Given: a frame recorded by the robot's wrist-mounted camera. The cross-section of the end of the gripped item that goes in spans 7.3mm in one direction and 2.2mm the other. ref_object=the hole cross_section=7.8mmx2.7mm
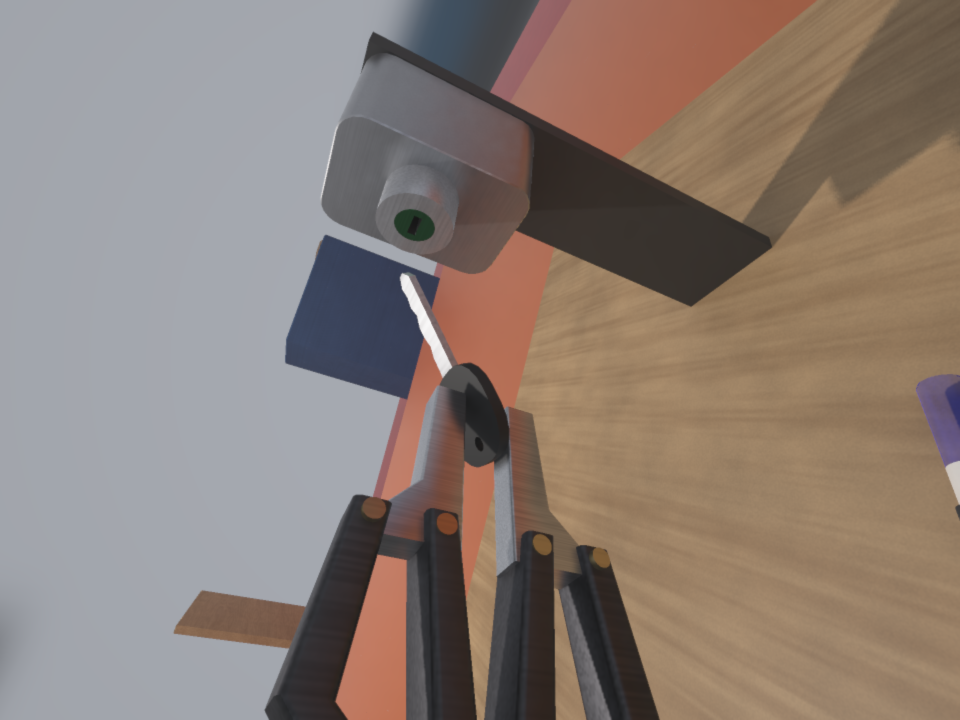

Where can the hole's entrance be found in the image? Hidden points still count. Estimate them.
(414, 225)
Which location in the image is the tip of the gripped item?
(404, 275)
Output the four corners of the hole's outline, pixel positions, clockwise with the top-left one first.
(414, 215), (422, 218), (414, 235), (406, 232)
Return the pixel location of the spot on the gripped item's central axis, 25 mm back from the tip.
(438, 345)
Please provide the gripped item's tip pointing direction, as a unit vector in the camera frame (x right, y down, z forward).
[-0.43, -0.85, 0.29]
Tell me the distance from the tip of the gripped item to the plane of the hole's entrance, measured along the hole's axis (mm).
20.9
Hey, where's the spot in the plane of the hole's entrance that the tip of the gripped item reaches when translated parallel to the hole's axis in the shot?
(416, 227)
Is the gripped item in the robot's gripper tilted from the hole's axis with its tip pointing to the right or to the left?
Left
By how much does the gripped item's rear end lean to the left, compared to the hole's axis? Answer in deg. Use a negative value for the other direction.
-34
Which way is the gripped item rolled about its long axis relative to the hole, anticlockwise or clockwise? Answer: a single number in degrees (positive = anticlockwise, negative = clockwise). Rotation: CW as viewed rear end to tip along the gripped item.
1
